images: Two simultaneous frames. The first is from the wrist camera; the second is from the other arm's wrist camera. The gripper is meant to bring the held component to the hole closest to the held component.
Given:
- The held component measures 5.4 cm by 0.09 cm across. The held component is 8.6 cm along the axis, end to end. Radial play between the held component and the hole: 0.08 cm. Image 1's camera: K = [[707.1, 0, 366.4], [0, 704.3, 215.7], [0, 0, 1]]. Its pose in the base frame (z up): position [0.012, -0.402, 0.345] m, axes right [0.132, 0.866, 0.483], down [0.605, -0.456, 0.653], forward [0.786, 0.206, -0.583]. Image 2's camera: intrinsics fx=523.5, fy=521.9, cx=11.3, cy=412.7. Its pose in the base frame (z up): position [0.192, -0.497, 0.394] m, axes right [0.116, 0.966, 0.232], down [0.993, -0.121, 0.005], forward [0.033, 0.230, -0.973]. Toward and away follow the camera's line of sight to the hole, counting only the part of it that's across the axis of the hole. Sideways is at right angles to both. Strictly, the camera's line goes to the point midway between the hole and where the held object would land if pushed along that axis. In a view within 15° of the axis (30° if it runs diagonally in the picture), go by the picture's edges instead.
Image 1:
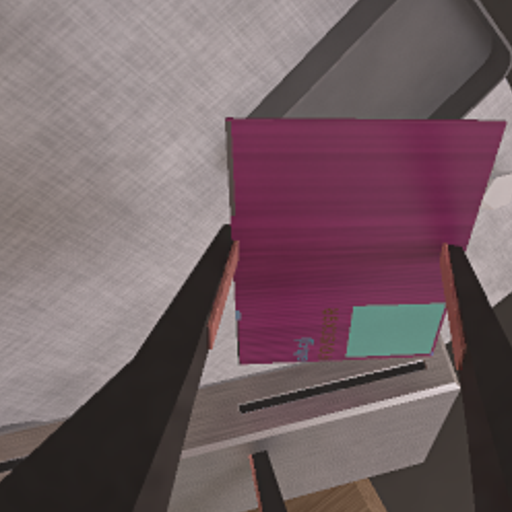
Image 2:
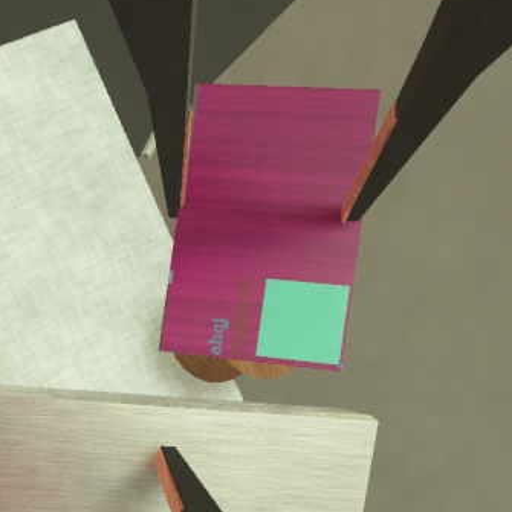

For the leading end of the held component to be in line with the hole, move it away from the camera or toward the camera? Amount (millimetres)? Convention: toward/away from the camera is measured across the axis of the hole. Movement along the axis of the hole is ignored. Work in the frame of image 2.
toward, 2.6 mm

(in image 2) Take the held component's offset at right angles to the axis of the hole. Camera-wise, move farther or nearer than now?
Nearer

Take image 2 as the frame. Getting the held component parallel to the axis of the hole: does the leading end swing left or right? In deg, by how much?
right, 0.3°

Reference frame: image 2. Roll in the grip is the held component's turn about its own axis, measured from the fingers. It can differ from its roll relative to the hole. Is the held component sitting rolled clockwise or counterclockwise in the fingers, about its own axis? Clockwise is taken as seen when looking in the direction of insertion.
counterclockwise

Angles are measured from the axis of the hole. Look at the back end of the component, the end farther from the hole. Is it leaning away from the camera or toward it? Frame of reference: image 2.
Away

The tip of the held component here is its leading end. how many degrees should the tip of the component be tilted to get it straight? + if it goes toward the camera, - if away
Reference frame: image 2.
-8.4°

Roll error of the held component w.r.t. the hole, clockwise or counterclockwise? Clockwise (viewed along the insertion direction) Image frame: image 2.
clockwise
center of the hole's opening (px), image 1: (334, 386)
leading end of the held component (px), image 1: (337, 359)
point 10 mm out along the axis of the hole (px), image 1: (336, 373)
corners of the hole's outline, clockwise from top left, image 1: (238, 405), (423, 360), (426, 368), (240, 413)
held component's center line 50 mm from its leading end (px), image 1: (353, 242)
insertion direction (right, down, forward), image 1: [-0.08, 0.57, 0.82]
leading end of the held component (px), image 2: (247, 360)
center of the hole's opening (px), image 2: (242, 403)
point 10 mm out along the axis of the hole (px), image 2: (247, 371)
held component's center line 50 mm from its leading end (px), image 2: (269, 201)
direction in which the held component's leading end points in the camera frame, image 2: [-0.14, 0.99, 0.01]
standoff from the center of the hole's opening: 13.3 mm
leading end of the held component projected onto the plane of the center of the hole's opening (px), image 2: (241, 403)
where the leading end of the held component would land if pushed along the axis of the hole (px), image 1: (335, 377)

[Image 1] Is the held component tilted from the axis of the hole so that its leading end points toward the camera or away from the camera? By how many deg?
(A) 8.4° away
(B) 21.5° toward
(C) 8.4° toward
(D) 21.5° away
C

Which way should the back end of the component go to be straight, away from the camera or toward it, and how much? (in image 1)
Toward the camera, 8.4 degrees.

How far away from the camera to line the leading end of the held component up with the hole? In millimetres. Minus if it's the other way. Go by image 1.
-2.6
